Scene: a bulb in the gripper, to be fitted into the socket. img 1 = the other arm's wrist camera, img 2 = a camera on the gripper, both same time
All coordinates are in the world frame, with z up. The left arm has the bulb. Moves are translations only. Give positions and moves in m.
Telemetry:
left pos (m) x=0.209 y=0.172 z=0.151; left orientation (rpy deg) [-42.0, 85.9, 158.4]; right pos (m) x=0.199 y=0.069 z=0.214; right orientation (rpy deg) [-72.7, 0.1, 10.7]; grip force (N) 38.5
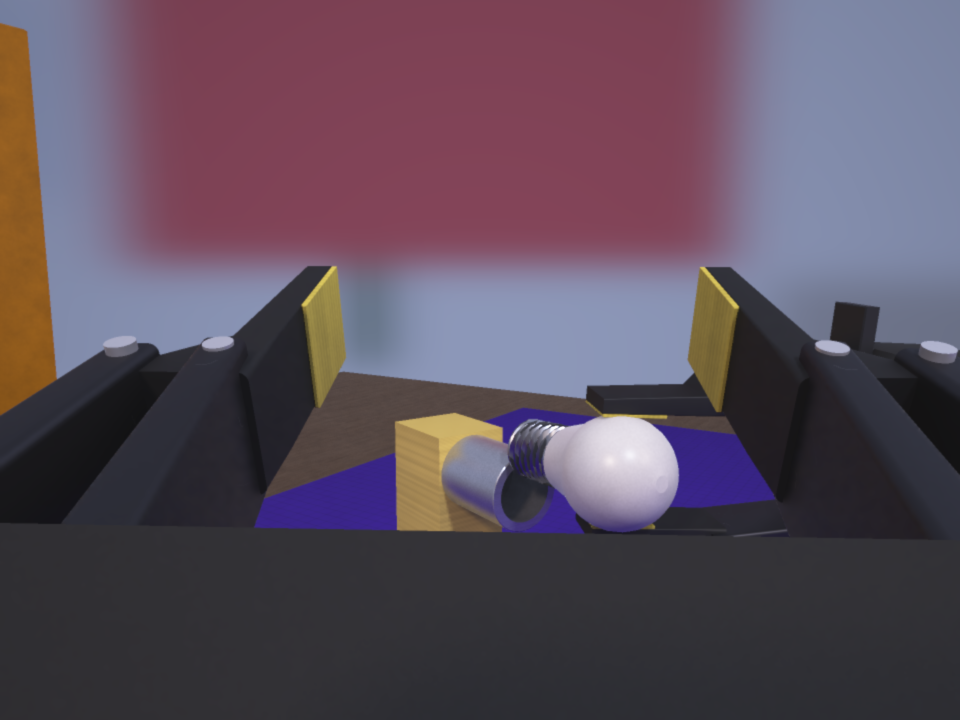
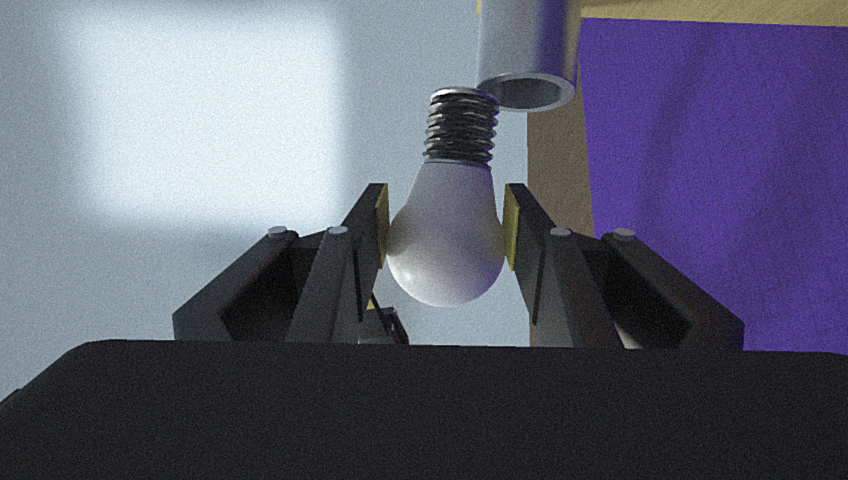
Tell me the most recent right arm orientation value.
[-72.7, 0.1, 10.7]

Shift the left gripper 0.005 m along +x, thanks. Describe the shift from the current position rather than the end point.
x=0.005 y=0.000 z=0.000
